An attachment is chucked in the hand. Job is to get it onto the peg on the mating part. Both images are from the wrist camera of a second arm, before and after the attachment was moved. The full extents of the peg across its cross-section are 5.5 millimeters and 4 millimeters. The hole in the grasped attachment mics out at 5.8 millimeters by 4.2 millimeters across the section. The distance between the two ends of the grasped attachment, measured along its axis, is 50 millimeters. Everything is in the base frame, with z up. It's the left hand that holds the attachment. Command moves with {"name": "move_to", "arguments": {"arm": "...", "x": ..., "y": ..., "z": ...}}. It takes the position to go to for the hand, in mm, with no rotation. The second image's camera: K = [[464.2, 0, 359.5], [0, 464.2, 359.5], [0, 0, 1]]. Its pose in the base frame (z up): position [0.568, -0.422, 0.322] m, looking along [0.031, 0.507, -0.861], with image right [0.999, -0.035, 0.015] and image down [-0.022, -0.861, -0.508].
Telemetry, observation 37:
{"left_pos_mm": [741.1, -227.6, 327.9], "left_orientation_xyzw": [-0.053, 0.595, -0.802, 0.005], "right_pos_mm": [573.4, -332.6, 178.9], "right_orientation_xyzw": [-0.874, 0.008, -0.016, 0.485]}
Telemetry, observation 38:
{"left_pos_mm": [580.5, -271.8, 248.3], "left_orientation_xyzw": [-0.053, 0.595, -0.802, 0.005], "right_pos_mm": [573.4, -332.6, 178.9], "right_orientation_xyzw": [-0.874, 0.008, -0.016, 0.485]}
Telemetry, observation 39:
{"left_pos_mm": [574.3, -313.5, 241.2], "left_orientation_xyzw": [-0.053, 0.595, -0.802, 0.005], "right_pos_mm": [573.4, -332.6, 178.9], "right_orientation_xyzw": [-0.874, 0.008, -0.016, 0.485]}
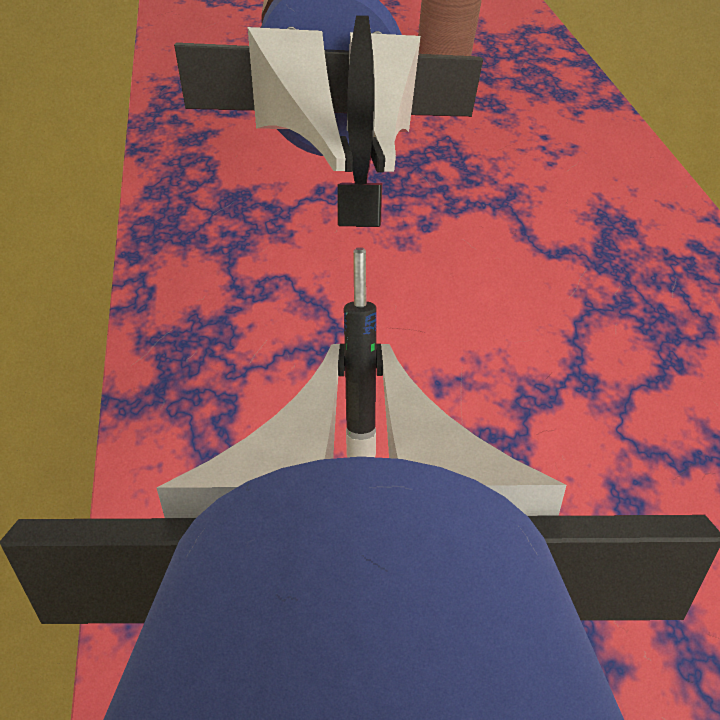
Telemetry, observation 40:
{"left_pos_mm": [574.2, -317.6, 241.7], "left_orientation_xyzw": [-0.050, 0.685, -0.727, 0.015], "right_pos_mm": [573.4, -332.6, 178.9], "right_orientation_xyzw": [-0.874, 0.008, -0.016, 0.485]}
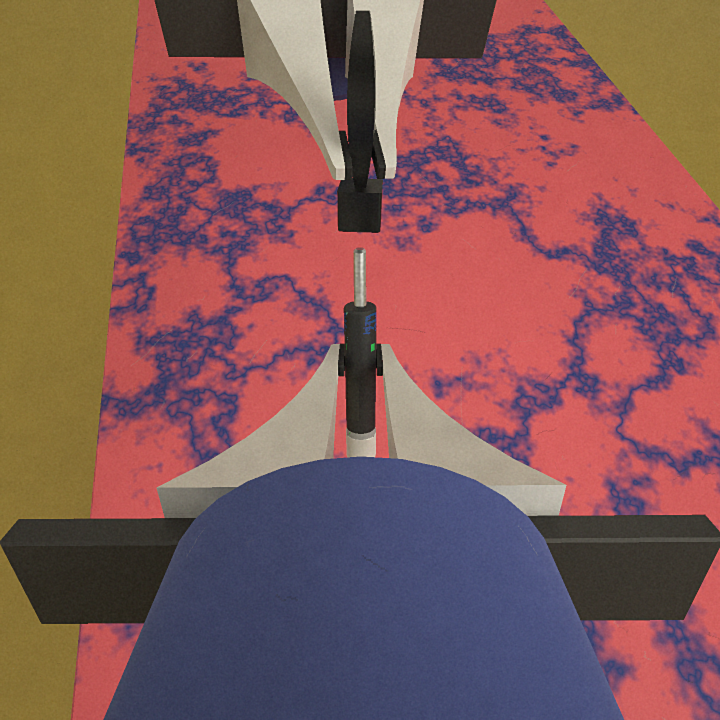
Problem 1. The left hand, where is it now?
[574.2, -317.6, 241.7]
